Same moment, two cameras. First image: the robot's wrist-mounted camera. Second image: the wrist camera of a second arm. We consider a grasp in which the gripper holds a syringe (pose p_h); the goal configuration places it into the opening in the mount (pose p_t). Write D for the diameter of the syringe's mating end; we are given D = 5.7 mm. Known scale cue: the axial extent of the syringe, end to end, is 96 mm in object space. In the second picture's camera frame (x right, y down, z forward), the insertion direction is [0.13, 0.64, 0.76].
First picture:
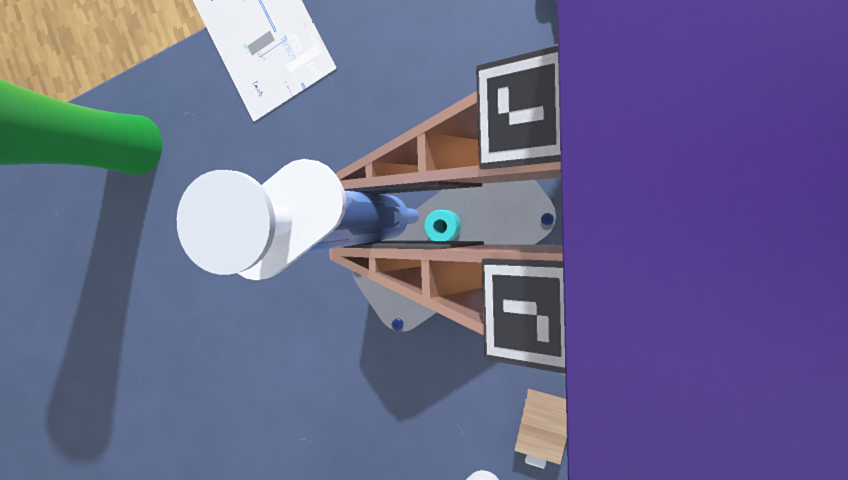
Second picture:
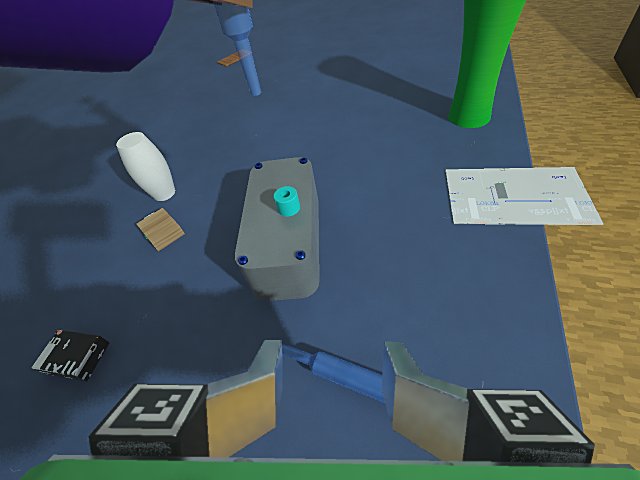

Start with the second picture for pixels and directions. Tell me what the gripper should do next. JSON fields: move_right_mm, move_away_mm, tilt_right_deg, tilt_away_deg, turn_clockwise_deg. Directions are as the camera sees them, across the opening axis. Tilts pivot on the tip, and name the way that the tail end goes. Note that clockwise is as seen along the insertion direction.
{"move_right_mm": 0.2, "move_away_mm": 6.4, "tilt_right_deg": 0, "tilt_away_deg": 0, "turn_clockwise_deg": 0}
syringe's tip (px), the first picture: (411, 216)
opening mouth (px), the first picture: (440, 226)
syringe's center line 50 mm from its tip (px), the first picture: (351, 218)
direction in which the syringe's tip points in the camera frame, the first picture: [0.23, -0.04, 0.97]
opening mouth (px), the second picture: (284, 193)
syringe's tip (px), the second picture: (256, 93)
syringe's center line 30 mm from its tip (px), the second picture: (233, 11)
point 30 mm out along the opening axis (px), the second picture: (272, 150)
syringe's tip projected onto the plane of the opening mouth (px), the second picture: (286, 201)
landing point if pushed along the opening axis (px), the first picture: (450, 215)
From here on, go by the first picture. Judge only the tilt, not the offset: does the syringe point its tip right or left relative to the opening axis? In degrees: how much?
0.0°
